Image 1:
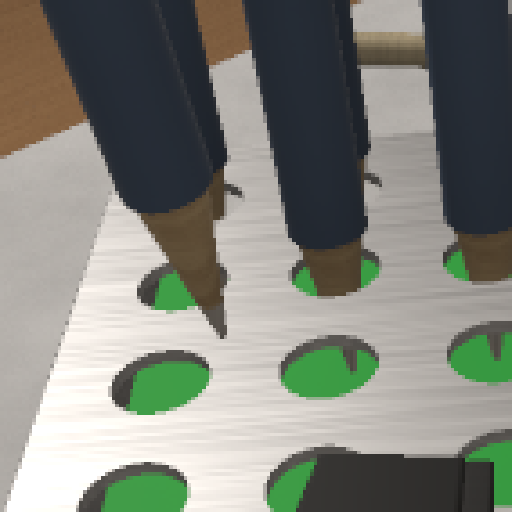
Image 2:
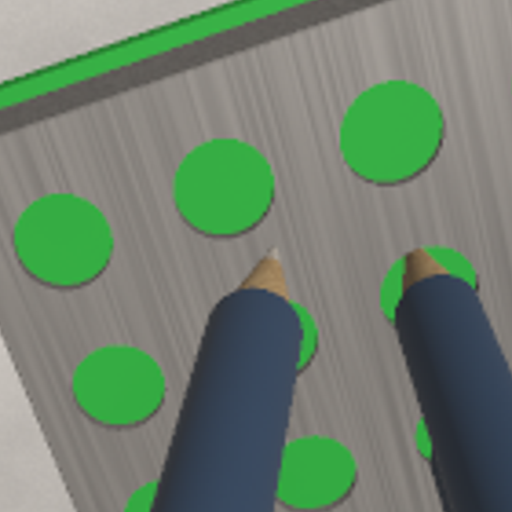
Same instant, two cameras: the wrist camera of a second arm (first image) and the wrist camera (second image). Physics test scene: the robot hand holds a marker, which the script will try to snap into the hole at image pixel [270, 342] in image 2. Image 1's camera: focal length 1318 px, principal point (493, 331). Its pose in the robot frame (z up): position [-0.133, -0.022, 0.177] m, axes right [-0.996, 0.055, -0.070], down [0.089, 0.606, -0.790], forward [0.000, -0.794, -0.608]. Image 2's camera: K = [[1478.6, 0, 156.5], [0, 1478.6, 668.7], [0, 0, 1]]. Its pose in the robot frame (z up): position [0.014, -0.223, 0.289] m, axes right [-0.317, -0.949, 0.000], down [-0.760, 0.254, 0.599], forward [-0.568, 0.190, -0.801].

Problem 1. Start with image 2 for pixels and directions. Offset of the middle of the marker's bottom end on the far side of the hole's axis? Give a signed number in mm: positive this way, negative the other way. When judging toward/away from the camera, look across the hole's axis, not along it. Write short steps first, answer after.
Image 2: leading end at (273, 251), hole at (270, 342)
Image 1: leading end at (223, 335), hole at (328, 366)
Let g be the gap along the axis, d the offset away from image 2's camera, and s the offset to the right in image 2
s ≈ 3.0 mm
In image 2 it looks -15.3 mm out along the axis: 0.42 g + 0.91 d - 0.01 s = -15.3
In image 1 it looks 9.0 mm out along the axis: 0.79 g - 0.18 d + 0.59 s = 9.0
Solving: g = 4.8 mm, d = -19.0 mm
Answer: -19.0

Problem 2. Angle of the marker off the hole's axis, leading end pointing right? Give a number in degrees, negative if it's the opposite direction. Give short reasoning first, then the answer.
Leading end at (273, 251)
50 mm back along its center line: (244, 374)
If it were straight, that would be at (294, 376)
The difference has a component of 49.0 px left
At about 6.72 px/mm, that's 49.0 / 6.72 = 7.3 mm
Its tail end leans asin(7.3 / 50) = 8° that way, so its leading end points right
Answer: 8

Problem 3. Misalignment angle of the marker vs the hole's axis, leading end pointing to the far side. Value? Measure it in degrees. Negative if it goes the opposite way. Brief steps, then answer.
Leading end at (273, 251)
50 mm back along its center line: (244, 374)
If it were straight, that would be at (294, 376)
The difference has a component of 9.0 px to the near side
At about 6.11 px/mm, that's 9.0 / 6.11 = 1.5 mm
Its tail end leans asin(1.5 / 50) = 2° that way, so its leading end points to the far side
Answer: 2

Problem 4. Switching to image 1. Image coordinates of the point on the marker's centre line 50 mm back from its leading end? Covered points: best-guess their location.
(138, 109)

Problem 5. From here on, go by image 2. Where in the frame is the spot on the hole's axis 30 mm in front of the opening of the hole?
(281, 416)

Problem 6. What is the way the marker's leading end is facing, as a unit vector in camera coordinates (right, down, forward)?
[0.15, -0.59, 0.79]

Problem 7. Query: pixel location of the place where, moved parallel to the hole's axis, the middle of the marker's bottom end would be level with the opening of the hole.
(271, 241)

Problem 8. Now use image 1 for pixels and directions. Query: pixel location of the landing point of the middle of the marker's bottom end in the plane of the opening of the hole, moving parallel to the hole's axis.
(228, 356)

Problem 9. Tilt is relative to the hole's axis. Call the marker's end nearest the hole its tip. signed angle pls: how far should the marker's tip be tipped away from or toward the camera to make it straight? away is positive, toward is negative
-7°

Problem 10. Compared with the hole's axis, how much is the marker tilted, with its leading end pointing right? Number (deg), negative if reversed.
4
